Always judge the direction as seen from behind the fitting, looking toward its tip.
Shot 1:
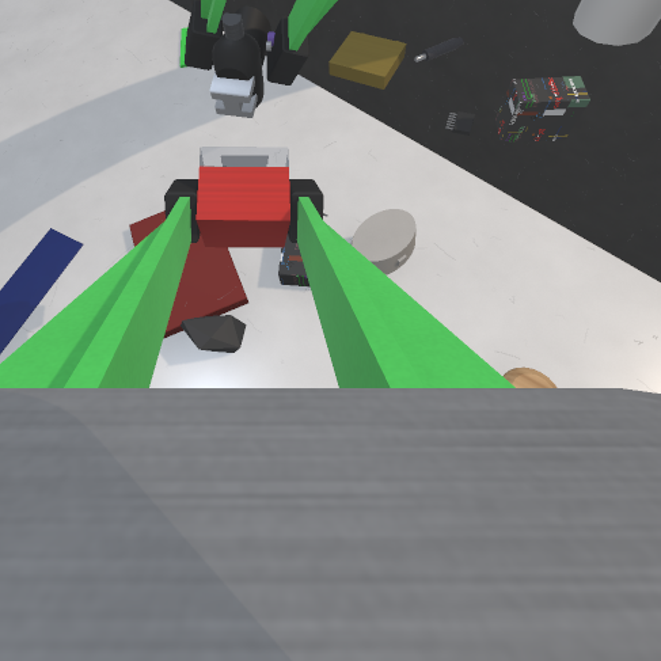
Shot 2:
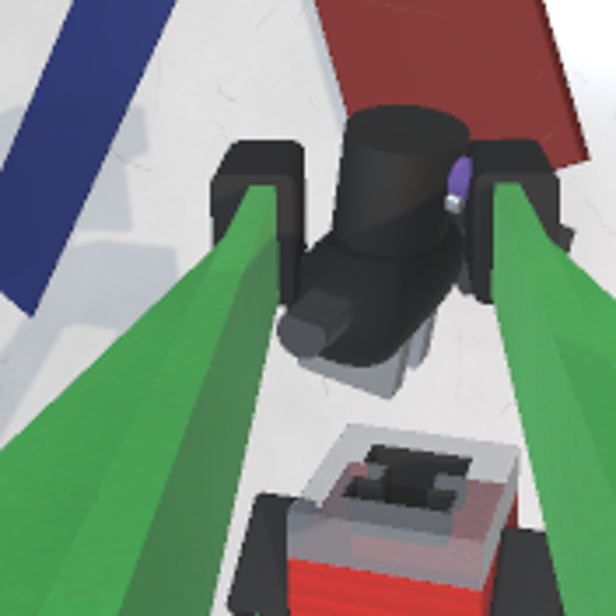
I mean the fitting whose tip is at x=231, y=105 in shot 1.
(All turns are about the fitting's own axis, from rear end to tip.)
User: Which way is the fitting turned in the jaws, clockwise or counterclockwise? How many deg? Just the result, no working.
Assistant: 23 deg clockwise
